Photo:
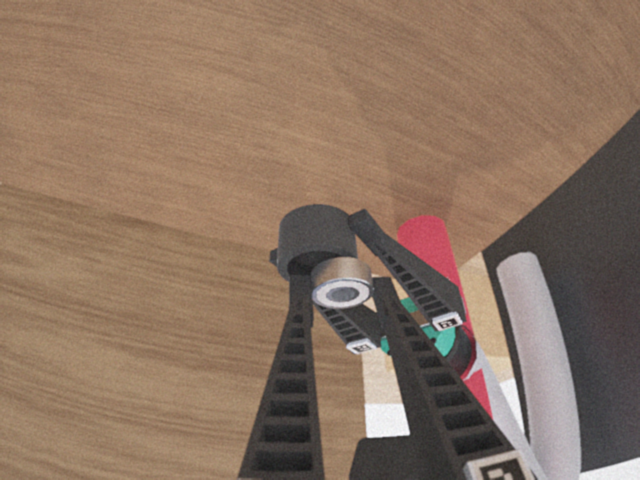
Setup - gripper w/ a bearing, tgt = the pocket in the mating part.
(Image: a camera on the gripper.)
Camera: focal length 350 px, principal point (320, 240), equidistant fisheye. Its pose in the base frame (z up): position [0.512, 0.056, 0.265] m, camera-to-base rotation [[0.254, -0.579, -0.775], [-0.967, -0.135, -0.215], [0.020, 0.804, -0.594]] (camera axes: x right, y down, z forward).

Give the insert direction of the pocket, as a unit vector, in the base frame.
[-0.01, 0.01, -1.00]

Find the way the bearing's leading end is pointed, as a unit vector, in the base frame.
[-0.02, 0.01, -1.00]

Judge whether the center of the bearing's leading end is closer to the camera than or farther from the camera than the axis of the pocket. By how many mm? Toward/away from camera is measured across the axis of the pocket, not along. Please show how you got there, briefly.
Leading end at (341, 274), pocket at (318, 268)
Gap along the axis ≈ 3.1 mm
Pushed straight in, it lands at (340, 268)
Its miss has a component of 1.5 px farther from the camera
Scale that way ≈ 1.14 px/mm
Offset = 1.5 / 1.14 = 1.3 mm
Answer: farther, 1.3 mm

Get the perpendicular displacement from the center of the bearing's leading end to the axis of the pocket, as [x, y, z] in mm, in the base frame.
[-2.0, 10.5, 0.1]

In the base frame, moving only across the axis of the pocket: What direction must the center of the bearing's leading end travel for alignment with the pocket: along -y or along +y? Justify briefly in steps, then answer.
Move right ≈ -10.6 mm, along [0.30, -0.95, -0.01]
Move farther from the camera ≈ -1.3 mm, along [-0.95, -0.30, 0.01]
y: -10.6 × -0.95 + -1.3 × -0.3 = 10.5 mm
Answer: +y

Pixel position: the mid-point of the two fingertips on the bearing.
(340, 282)

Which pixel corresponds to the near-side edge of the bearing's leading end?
(341, 257)

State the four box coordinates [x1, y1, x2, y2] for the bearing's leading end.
[311, 257, 371, 289]

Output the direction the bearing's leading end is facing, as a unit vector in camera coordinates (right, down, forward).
[-0.03, -0.79, 0.61]

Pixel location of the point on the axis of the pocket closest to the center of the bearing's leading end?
(318, 274)

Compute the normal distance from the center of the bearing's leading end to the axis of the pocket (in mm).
10.7 mm
